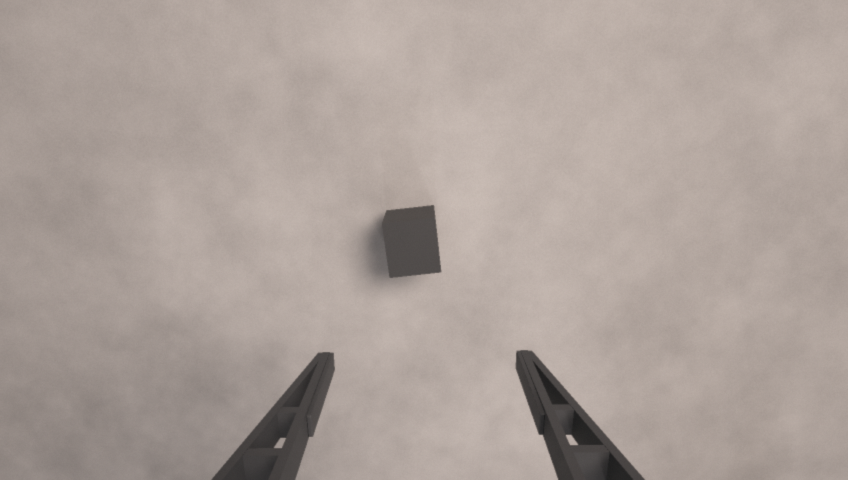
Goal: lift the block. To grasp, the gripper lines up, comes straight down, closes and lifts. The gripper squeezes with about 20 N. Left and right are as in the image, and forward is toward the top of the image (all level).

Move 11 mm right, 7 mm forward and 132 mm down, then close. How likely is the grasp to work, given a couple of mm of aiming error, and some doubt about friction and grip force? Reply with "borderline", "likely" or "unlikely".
unlikely

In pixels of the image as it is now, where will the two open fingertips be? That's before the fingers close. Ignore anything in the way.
(394, 229) and (492, 228)

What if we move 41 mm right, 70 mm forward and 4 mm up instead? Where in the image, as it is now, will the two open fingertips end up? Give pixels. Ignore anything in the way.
(475, 129) and (690, 127)

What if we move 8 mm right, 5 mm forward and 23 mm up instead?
(348, 387) and (563, 385)

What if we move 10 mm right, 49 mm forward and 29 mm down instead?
(370, 188) and (535, 186)

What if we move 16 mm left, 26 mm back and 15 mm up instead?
(276, 466) and (467, 465)
